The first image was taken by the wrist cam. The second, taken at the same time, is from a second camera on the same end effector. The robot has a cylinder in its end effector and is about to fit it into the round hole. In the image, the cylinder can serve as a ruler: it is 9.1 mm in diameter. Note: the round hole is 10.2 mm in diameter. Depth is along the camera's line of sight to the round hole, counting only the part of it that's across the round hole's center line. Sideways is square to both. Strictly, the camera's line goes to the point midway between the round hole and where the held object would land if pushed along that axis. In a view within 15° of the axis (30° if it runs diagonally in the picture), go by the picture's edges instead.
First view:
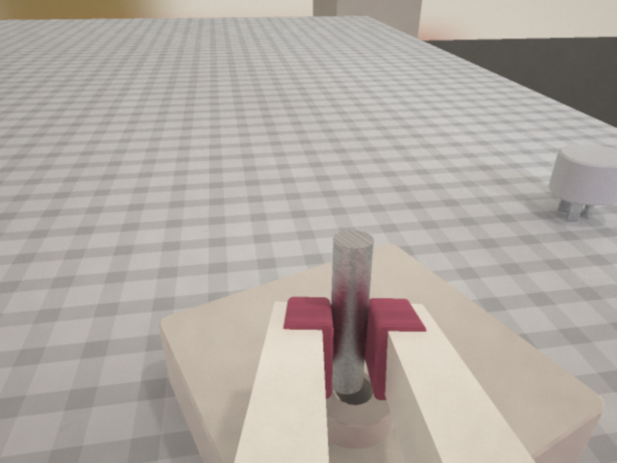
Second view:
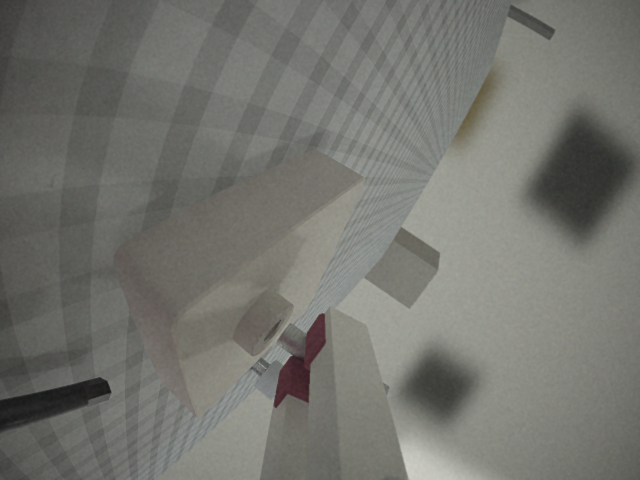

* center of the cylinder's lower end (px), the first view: (345, 381)
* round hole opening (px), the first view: (354, 387)
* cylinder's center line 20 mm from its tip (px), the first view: (349, 318)
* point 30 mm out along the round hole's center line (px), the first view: (361, 299)
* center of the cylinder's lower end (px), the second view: (283, 333)
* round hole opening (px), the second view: (273, 331)
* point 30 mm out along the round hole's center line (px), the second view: (341, 381)
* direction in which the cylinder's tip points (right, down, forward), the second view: [-0.83, -0.54, 0.15]
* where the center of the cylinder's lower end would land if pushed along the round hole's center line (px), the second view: (275, 327)
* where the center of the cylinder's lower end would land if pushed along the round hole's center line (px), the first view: (345, 390)

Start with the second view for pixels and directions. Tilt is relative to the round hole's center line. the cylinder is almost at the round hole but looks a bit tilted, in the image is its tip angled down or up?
its tip is angled down.

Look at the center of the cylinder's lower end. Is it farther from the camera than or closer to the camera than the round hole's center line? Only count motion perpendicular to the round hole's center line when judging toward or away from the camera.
closer

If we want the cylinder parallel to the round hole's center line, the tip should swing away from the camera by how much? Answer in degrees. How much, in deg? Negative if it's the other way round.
5

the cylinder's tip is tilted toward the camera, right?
yes

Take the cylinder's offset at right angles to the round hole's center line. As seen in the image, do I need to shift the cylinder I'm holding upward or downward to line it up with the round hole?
downward

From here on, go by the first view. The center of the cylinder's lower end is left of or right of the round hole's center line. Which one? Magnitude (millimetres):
2.4 mm left

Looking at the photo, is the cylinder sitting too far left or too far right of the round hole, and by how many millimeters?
Too far left, 2.4 mm
